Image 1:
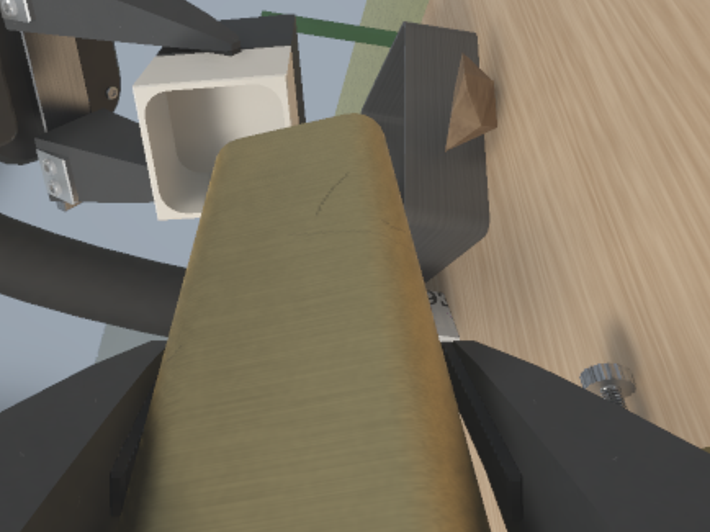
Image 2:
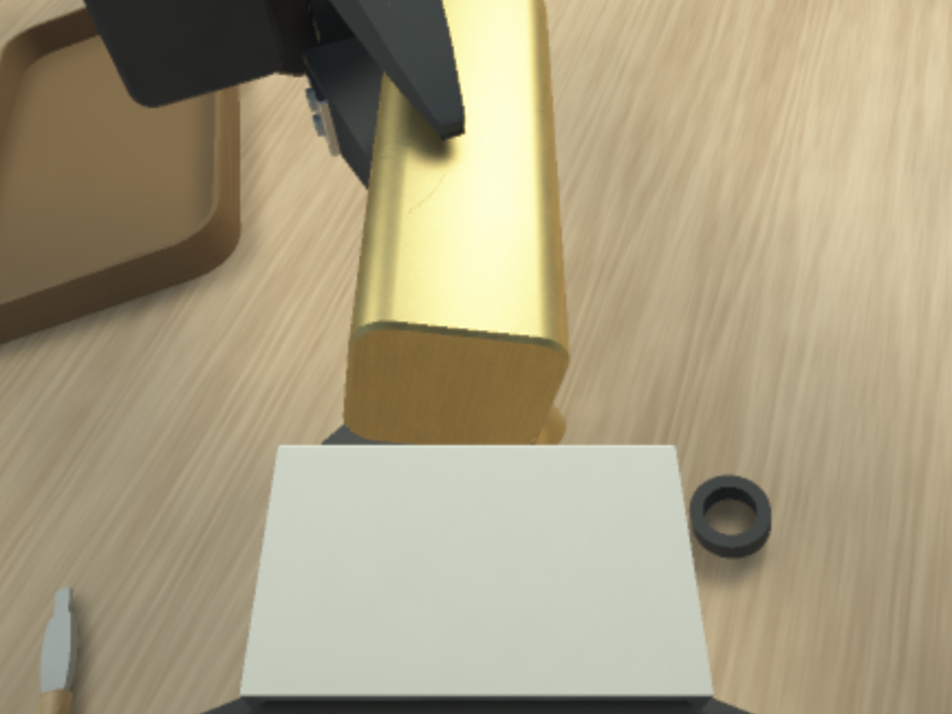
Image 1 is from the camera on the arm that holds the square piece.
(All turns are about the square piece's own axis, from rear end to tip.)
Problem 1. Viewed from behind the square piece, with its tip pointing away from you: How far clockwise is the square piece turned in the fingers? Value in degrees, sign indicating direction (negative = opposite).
-13.4
